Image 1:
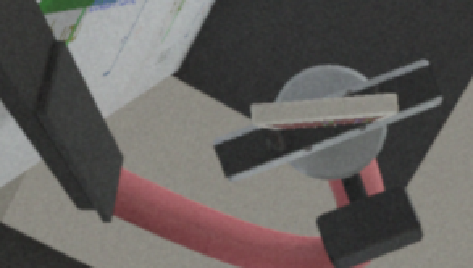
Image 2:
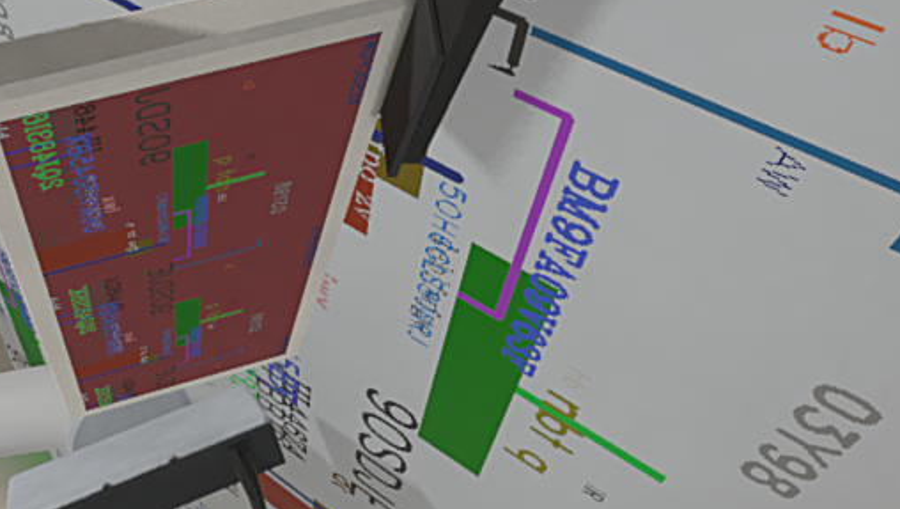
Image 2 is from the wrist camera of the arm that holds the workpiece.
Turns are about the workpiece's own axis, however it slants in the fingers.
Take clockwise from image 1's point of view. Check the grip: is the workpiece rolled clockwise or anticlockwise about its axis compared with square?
Clockwise
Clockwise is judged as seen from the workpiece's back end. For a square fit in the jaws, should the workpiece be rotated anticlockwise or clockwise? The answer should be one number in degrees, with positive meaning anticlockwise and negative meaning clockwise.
-16
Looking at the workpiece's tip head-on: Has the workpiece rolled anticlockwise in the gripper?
No
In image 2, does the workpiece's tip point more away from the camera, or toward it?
Away
